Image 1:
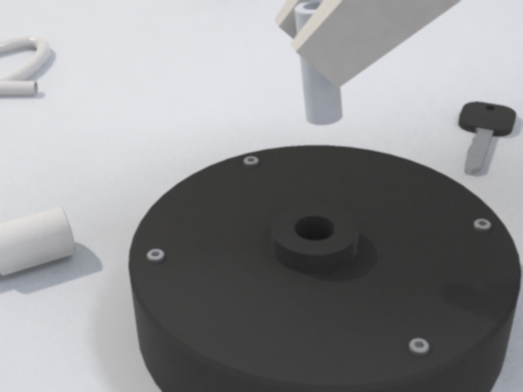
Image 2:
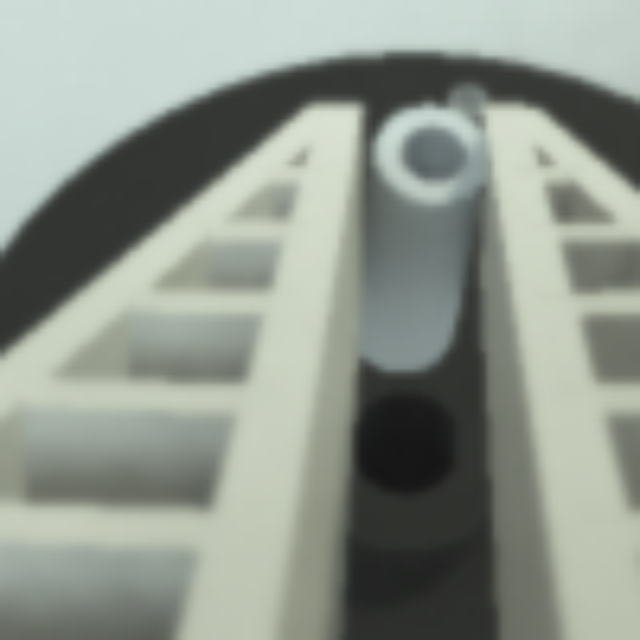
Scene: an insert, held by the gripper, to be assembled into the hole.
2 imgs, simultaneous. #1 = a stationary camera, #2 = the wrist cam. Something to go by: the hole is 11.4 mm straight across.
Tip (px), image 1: (324, 116)
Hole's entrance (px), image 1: (314, 228)
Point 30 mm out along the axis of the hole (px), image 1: (317, 133)
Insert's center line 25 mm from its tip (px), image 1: (315, 21)
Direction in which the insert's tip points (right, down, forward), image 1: [0.12, 0.85, 0.52]
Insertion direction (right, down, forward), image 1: [0.01, 0.82, 0.57]
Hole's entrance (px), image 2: (405, 443)
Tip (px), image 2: (400, 326)
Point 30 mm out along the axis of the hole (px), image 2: (409, 333)
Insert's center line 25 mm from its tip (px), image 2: (428, 178)
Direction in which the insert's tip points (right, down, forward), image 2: [-0.09, 0.68, 0.73]
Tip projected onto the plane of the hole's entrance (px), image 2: (396, 455)
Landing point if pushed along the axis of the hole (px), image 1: (320, 229)

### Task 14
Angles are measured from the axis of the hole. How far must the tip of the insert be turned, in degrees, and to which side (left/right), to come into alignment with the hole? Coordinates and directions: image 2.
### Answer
4 degrees, right

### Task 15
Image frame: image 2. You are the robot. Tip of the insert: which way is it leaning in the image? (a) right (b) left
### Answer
b

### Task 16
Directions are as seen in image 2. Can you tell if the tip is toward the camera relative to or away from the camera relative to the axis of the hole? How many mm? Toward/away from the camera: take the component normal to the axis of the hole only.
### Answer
Toward, 1.4 mm

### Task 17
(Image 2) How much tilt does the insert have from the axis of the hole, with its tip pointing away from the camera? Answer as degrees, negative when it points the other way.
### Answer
-5

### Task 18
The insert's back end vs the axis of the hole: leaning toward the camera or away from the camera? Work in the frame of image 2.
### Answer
Away
